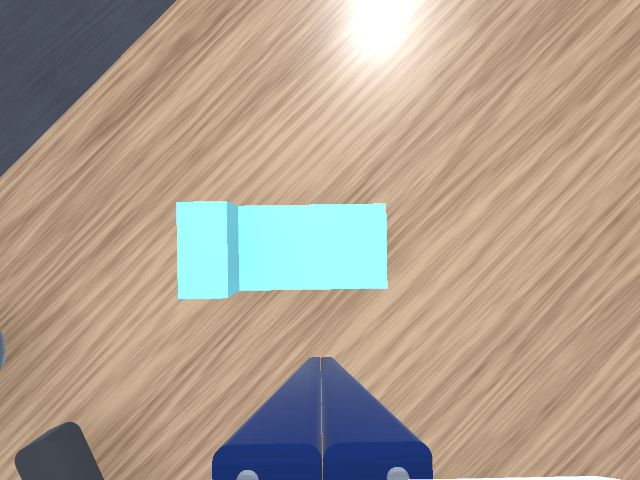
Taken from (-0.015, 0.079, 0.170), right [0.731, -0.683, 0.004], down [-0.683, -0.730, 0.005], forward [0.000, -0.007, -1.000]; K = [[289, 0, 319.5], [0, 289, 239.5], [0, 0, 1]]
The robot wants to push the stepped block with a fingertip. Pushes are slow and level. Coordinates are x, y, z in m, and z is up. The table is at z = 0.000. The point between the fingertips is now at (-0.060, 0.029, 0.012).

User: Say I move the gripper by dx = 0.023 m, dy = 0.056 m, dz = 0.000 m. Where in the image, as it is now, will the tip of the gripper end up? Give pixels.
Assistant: (280, 258)

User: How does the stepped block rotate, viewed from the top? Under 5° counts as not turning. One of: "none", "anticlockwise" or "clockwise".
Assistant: none
